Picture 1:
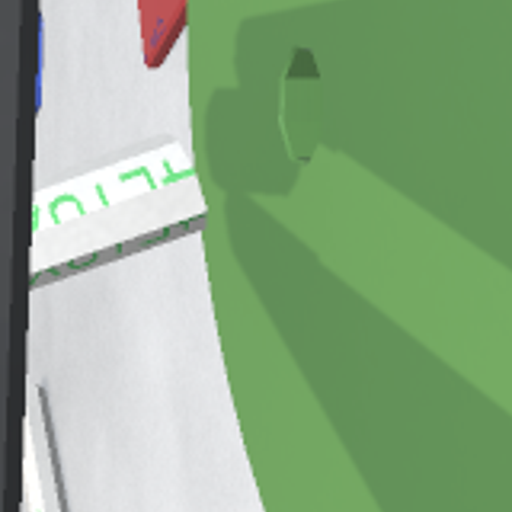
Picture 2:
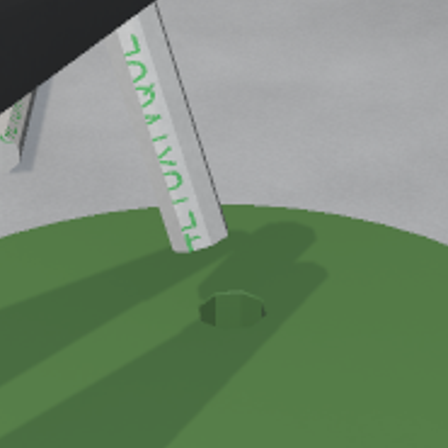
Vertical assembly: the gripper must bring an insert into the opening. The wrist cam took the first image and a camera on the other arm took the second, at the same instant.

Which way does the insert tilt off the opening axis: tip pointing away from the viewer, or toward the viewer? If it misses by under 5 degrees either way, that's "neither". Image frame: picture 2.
toward
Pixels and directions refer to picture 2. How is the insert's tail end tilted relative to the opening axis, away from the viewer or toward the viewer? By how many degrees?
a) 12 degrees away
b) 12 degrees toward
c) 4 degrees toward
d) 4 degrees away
a
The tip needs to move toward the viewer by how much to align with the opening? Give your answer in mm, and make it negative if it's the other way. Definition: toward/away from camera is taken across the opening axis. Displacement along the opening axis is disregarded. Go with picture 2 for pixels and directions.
4.6
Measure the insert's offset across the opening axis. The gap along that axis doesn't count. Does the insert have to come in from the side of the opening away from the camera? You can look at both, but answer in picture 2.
Yes
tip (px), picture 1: (185, 180)
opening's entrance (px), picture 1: (300, 105)
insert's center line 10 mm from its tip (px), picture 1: (65, 222)
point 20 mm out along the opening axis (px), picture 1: (40, 106)
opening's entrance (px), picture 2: (232, 309)
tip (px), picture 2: (201, 239)
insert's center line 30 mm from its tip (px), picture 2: (132, 27)
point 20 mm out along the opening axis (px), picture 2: (230, 178)
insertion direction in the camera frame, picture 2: [-0.04, 0.88, 0.47]
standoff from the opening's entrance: 8.3 mm
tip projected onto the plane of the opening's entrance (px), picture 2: (202, 291)
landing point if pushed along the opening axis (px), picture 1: (292, 180)
